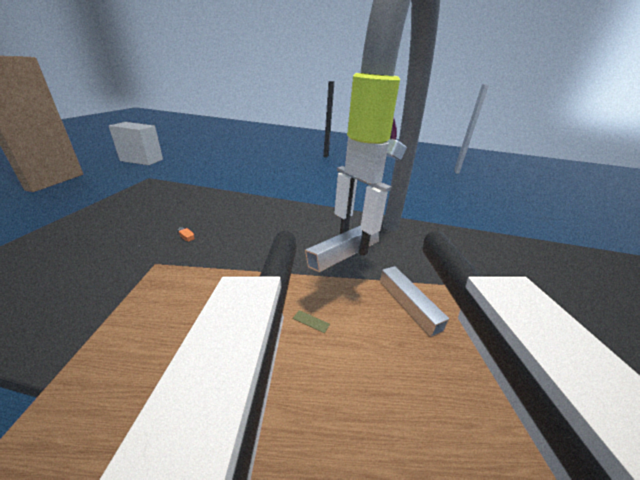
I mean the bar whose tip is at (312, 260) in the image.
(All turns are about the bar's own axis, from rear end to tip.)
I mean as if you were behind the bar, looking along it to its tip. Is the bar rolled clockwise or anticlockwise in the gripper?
clockwise
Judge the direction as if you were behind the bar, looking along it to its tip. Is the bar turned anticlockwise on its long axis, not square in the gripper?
no
